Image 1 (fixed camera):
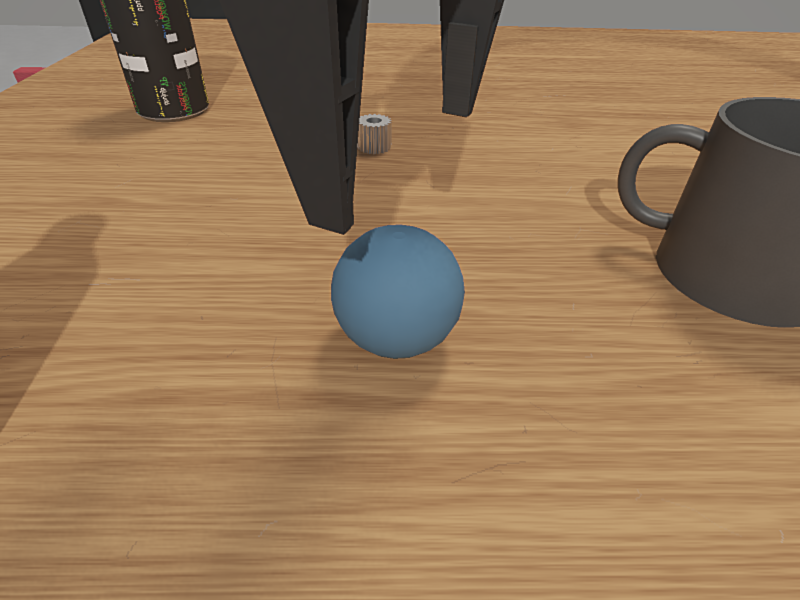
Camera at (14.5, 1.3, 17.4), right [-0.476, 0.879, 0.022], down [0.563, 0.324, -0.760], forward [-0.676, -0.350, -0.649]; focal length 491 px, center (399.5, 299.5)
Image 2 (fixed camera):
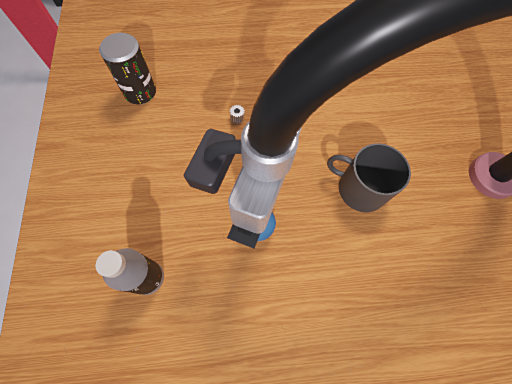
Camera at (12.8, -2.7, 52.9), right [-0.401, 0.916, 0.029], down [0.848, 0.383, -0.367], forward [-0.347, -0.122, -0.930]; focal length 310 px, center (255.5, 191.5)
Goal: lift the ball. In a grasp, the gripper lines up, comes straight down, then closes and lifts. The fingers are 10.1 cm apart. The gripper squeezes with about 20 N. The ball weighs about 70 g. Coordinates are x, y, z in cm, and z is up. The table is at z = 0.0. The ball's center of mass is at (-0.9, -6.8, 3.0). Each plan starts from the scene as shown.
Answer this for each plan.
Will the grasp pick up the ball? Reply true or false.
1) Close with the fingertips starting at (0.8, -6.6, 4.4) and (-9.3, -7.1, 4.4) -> false
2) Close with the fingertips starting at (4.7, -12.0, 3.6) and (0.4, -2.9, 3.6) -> false
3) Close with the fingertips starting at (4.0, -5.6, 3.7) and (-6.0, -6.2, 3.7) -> true
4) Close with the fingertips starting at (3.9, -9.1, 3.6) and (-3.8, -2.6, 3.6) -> true
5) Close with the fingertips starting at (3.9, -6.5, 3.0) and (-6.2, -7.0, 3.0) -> true
